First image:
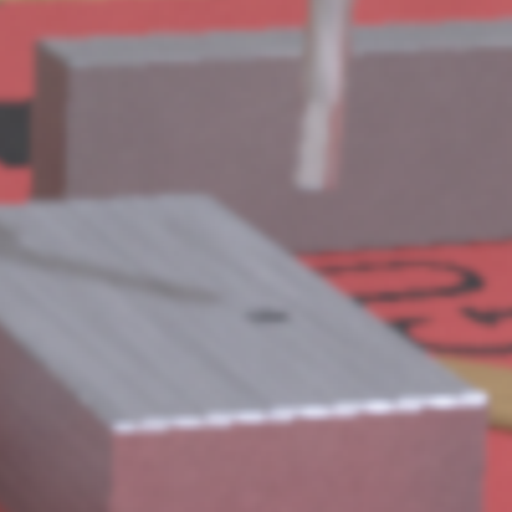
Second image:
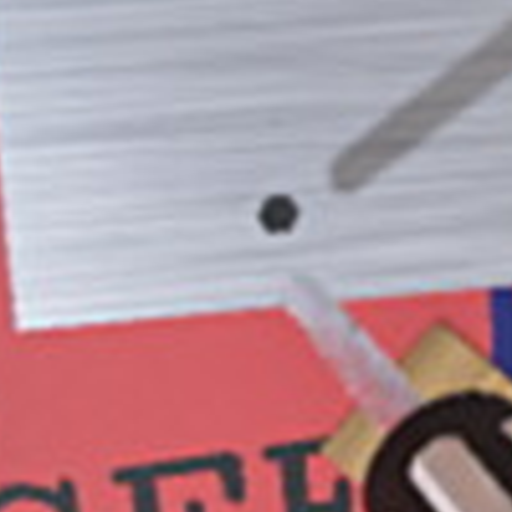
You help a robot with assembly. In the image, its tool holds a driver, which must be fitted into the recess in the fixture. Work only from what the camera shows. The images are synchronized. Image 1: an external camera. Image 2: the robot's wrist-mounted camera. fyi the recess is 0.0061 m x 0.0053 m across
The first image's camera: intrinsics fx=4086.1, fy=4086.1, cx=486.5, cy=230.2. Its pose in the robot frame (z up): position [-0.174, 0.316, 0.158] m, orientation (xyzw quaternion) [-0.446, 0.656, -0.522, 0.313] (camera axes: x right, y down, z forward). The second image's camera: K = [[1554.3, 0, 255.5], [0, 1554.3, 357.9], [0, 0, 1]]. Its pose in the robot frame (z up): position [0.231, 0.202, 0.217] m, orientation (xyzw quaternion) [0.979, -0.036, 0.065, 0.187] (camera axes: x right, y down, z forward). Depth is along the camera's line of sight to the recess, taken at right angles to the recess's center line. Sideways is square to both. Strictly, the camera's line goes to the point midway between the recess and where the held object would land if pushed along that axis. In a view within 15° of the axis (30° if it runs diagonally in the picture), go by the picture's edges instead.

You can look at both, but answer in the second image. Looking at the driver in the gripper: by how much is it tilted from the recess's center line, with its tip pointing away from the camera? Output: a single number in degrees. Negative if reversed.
-11
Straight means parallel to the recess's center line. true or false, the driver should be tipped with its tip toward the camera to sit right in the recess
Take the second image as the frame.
false
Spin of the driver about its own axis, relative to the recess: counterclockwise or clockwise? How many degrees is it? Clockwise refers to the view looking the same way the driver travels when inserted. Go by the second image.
Can't tell exactly from this view: probably between 25° clockwise and 5° counterclockwise. I'd look again from closer, or from another side.
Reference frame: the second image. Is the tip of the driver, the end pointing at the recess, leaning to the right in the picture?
No
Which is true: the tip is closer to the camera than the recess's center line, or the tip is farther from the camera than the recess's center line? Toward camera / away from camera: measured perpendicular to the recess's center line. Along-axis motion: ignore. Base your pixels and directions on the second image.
farther
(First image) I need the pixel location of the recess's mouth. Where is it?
(267, 316)
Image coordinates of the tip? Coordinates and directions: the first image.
(314, 187)
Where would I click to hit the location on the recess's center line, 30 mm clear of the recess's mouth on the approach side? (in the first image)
(277, 70)
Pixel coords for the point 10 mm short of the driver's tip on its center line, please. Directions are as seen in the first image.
(321, 103)
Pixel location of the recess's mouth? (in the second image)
(278, 214)
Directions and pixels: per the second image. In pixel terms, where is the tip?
(299, 290)
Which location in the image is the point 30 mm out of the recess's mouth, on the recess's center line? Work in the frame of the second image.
(319, 287)
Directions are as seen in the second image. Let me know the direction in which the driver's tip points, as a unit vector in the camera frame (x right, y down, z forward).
[-0.32, -0.45, 0.84]
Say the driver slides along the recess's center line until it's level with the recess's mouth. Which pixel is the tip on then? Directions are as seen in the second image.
(279, 252)
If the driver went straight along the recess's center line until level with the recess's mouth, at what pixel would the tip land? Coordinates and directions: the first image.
(308, 314)
